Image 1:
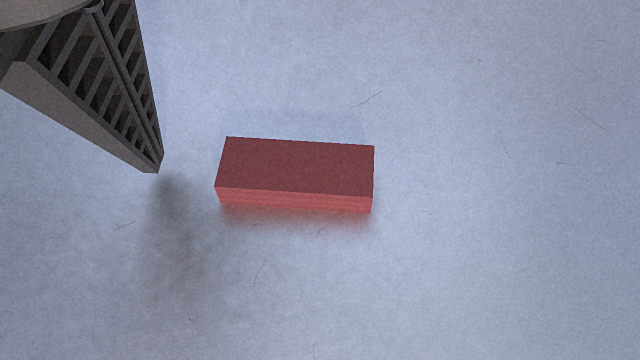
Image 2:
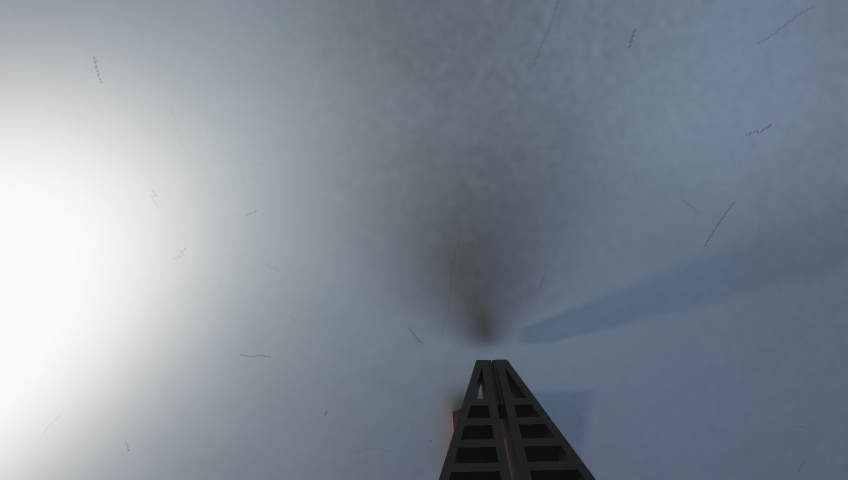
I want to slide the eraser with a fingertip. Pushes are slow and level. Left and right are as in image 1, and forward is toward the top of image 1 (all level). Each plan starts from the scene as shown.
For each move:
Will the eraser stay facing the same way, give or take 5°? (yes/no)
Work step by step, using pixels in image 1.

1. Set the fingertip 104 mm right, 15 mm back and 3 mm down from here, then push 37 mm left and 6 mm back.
Center of mass: (297, 174)
Path: (417, 196) to (323, 210)
Looking along the push, its line passes 17 mm left of the center of mass.
Pushing on the left turns it clockwise.
Answer: no

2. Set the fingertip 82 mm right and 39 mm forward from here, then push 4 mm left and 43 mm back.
Center of mass: (297, 174)
Path: (355, 89) to (350, 169)
Looking along the push, its line passes 21 mm left of the center of mass.
Pushing on the left turns it clockwise.
Answer: no

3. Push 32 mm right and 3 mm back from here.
Center of mass: (297, 174)
Path: (154, 162) to (232, 168)
The line of the push goes through the center of mass.
That leaves almost no lever to turn it.
Answer: yes

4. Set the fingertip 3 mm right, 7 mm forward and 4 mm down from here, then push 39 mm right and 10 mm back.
Center of mass: (297, 174)
Path: (168, 153) to (260, 172)
Looking along the push, its line passes 1 mm right of the center of mass.
That leaves almost no lever to turn it.
Answer: yes

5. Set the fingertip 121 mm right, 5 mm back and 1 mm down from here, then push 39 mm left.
Center of mass: (297, 174)
Path: (459, 172) to (359, 173)
The line of the push goes through the center of mass.
That leaves almost no lever to turn it.
Answer: yes

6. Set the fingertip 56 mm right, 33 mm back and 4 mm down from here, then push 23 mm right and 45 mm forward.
Center of mass: (297, 174)
Path: (290, 240) to (350, 141)
Looking along the push, its line passes 11 mm right of the center of mass.
Pushing on the right turns it counterclockwise.
Answer: no
